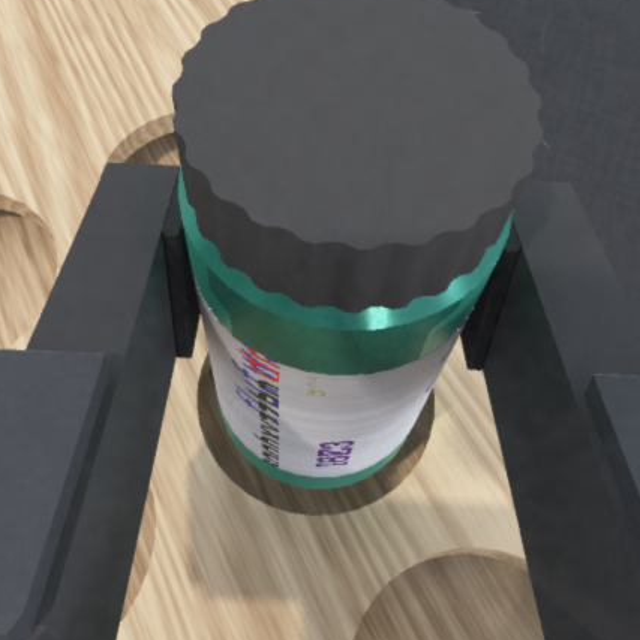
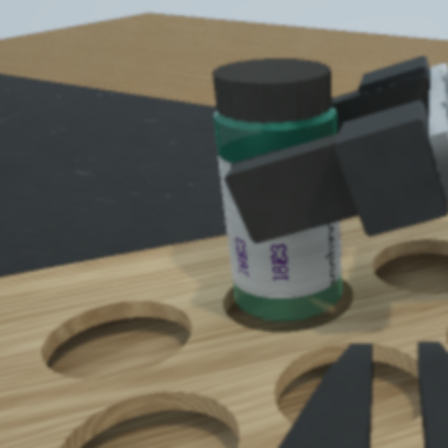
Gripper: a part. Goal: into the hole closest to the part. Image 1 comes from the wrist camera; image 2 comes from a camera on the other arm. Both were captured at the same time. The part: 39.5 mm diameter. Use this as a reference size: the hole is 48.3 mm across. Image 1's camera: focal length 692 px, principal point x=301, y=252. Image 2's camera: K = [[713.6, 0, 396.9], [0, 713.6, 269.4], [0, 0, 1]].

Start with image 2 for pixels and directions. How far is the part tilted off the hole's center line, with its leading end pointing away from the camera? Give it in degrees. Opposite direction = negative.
0

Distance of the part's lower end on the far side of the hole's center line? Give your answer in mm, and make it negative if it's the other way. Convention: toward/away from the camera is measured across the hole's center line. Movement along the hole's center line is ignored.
0

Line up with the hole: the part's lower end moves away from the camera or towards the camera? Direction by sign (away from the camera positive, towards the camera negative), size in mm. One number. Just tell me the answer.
0
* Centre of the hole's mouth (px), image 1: x=316, y=391
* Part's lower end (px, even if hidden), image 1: x=317, y=392
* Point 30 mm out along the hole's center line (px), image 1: x=324, y=326
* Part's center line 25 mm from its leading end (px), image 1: x=324, y=339
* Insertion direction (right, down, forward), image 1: [-0.03, 0.53, 0.85]
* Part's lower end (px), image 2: x=289, y=296
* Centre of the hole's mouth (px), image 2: x=289, y=297
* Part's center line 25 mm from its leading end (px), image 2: x=284, y=235
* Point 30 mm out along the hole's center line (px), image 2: x=283, y=223
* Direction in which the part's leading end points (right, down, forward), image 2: [0.00, 0.89, 0.46]
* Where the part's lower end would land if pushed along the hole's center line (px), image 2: x=289, y=297
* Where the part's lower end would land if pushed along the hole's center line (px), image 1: x=317, y=392

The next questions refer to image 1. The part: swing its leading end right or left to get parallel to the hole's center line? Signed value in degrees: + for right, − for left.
0
